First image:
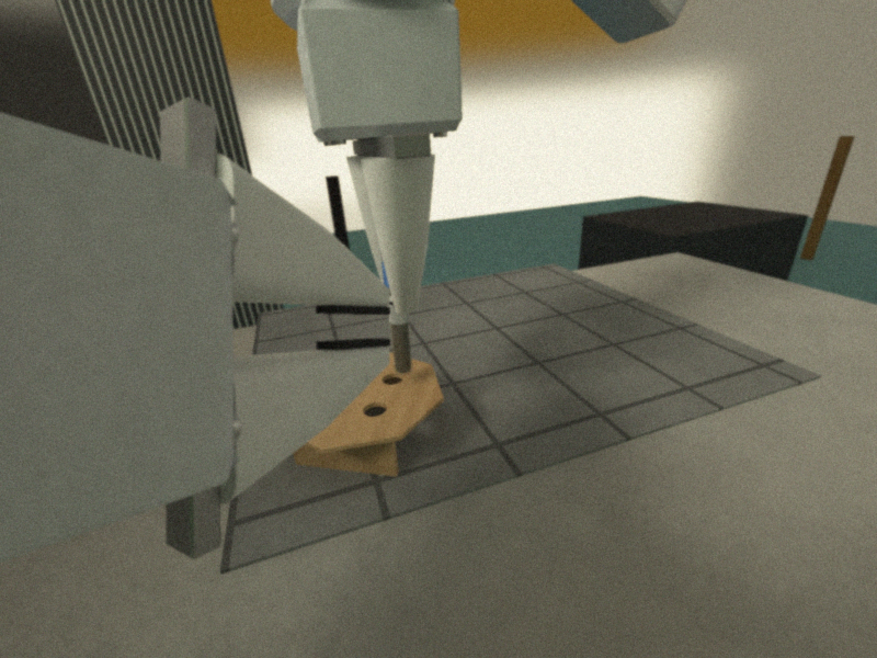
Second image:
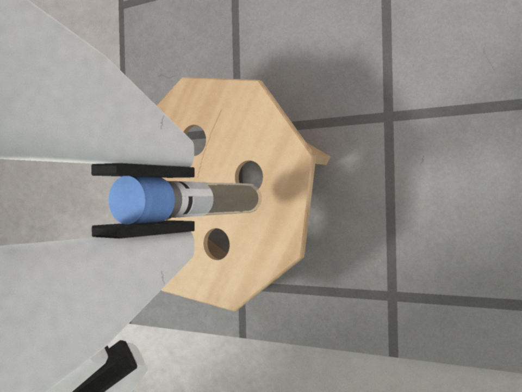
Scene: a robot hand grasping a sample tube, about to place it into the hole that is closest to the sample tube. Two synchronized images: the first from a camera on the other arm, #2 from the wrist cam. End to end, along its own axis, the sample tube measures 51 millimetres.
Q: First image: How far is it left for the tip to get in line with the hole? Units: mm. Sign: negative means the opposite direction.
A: +5.6
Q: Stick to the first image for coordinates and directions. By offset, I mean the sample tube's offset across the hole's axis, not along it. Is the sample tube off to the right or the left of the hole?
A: It's off to the right.
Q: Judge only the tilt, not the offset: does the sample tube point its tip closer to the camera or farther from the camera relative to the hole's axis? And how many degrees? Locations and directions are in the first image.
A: 0°
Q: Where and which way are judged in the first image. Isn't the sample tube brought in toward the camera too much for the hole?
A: Yes
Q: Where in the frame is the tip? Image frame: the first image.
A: [403, 371]
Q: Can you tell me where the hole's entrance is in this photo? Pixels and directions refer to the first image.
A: [392, 378]
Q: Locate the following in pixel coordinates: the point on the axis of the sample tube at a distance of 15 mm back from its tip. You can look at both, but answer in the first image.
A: [401, 341]
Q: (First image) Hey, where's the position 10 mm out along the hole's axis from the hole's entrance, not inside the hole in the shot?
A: [390, 360]
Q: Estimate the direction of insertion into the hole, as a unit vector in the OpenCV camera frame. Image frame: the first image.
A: [0.06, 0.91, 0.42]
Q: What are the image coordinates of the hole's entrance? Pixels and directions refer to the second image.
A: [248, 177]
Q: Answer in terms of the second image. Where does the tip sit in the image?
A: [250, 198]
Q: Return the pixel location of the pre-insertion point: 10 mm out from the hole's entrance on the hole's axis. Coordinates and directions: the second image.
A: [230, 176]
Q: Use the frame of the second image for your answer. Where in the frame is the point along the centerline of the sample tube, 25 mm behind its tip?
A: [199, 199]
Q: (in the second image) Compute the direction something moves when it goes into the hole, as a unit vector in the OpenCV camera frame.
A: [0.51, -0.02, 0.86]
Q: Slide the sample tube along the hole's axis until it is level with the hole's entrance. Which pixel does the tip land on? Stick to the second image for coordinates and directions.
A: [261, 198]
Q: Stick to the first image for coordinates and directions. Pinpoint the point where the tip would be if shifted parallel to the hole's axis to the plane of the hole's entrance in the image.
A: [405, 383]
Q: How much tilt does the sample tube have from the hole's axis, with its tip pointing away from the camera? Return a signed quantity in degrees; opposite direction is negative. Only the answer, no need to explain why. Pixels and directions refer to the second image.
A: +1
